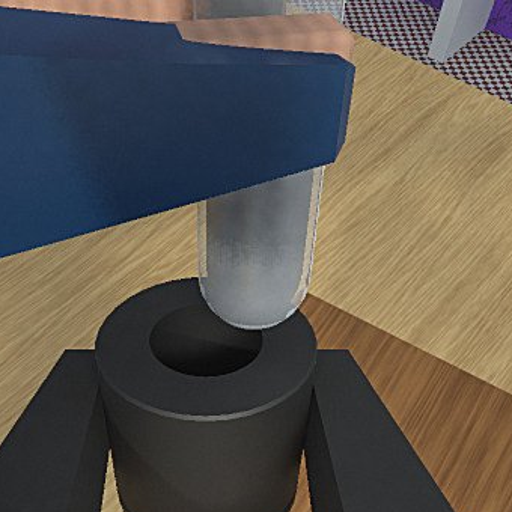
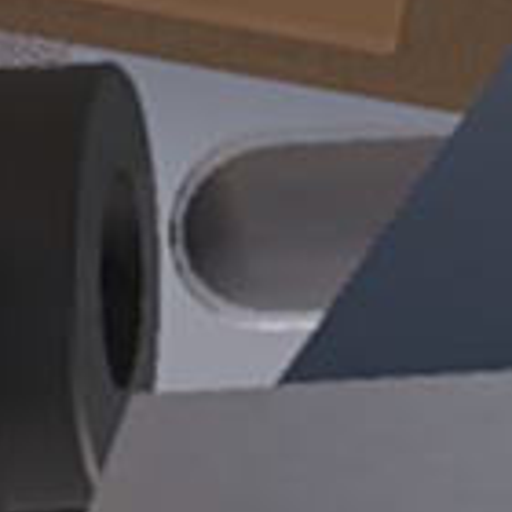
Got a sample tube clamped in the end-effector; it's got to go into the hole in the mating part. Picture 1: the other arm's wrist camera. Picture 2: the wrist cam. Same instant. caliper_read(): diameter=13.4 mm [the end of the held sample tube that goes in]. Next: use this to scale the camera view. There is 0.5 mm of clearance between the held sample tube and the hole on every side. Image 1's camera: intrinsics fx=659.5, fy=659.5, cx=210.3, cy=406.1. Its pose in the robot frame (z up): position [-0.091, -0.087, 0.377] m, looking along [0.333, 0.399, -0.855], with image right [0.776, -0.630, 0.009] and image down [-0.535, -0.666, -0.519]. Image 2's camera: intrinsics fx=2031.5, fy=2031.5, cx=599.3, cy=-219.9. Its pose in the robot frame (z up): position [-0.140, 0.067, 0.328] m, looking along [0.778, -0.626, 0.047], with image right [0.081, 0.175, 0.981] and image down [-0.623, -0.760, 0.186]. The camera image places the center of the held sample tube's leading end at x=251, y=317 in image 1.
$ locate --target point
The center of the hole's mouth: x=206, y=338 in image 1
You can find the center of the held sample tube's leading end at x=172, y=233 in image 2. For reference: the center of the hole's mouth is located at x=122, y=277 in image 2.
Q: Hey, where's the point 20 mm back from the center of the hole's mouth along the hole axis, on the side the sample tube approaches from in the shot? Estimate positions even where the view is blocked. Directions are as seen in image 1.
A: x=205, y=191
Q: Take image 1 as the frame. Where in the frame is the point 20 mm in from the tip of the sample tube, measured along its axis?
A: x=259, y=164
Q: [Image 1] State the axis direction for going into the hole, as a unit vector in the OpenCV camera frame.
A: [0.00, 0.70, 0.71]
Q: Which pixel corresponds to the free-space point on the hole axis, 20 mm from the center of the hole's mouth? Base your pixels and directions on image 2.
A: x=426, y=259
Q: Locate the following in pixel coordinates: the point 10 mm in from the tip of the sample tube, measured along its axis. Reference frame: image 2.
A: x=317, y=225
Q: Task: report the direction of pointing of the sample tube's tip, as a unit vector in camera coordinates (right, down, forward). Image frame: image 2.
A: [-1.00, 0.05, -0.04]
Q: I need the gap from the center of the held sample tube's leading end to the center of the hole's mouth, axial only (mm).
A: 2.3
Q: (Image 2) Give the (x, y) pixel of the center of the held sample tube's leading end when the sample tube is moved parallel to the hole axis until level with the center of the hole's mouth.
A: x=138, y=235
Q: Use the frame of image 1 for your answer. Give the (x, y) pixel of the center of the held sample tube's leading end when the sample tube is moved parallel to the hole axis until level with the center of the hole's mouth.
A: x=250, y=331
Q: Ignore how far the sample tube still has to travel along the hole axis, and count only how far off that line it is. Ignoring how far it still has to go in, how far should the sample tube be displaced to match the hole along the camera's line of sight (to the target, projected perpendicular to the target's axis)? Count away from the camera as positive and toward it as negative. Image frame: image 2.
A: -5.3 mm
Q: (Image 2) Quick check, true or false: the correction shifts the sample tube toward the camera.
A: True
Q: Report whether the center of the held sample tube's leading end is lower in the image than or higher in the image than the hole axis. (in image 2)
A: higher
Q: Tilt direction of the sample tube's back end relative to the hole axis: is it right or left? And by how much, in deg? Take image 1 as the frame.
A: 0°
